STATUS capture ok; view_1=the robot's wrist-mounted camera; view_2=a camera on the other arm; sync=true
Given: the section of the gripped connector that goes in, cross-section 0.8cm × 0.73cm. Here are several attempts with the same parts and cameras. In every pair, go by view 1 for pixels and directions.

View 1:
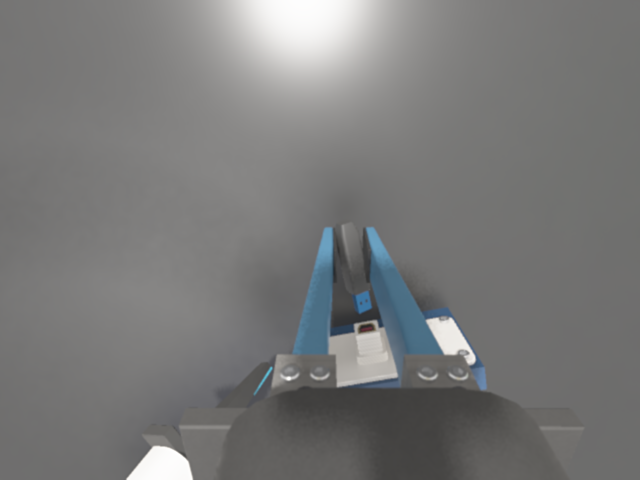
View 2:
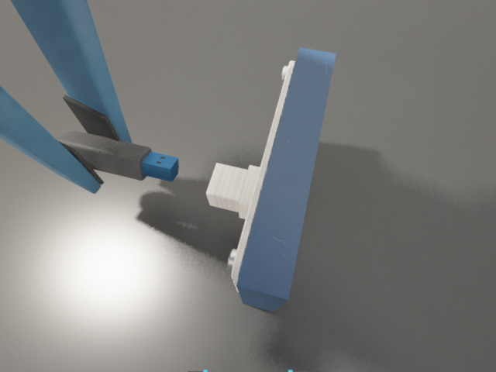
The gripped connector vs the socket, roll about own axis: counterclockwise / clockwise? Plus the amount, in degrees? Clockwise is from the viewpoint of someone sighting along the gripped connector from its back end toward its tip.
26° counterclockwise
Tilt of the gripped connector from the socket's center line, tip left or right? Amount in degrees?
0°
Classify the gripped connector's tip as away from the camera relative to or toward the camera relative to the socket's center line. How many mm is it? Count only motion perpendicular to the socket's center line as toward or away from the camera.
5 mm toward
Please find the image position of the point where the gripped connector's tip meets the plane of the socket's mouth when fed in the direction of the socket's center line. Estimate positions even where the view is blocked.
x=367, y=332

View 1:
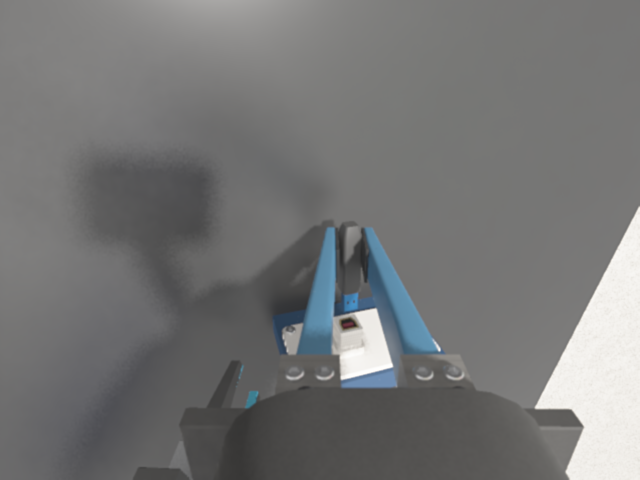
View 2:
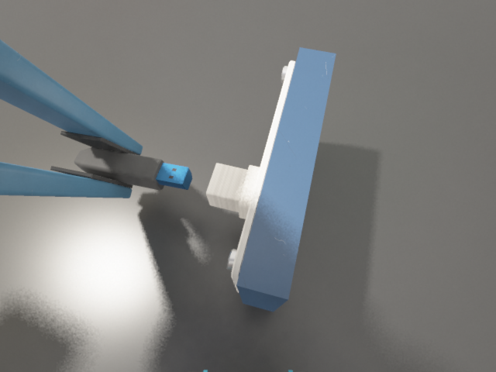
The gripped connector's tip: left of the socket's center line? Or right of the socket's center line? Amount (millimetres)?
1 mm left
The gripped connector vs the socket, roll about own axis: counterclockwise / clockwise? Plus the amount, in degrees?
2° counterclockwise
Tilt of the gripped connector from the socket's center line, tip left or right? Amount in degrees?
3° right
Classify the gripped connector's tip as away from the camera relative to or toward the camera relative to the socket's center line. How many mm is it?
2 mm away
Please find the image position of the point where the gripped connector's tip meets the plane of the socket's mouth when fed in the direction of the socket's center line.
x=347, y=321

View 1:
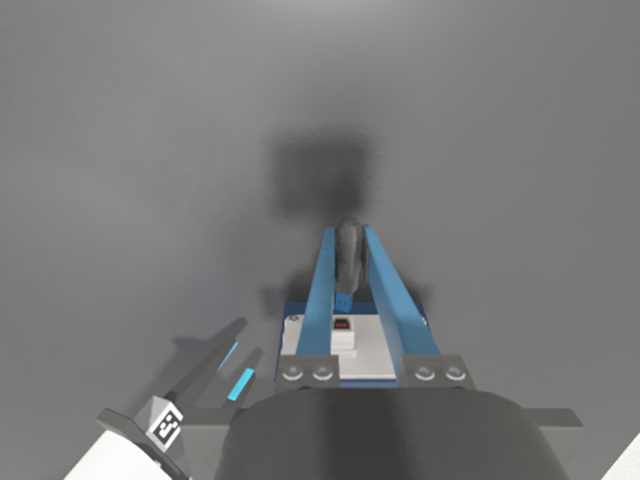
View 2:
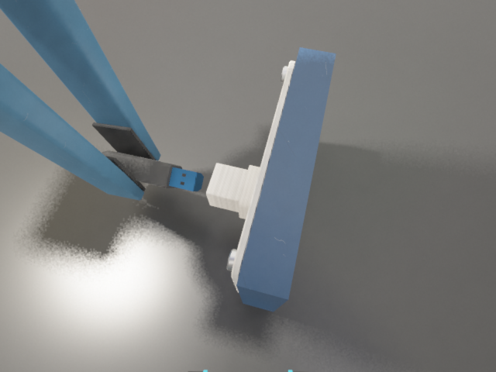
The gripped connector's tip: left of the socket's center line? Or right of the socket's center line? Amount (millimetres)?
1 mm right
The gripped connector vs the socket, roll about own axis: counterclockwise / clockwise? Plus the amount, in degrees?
26° clockwise
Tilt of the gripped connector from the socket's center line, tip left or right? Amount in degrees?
3° left
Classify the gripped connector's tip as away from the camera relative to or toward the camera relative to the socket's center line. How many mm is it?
5 mm away
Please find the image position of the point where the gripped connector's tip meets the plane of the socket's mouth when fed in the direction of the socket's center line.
x=344, y=317
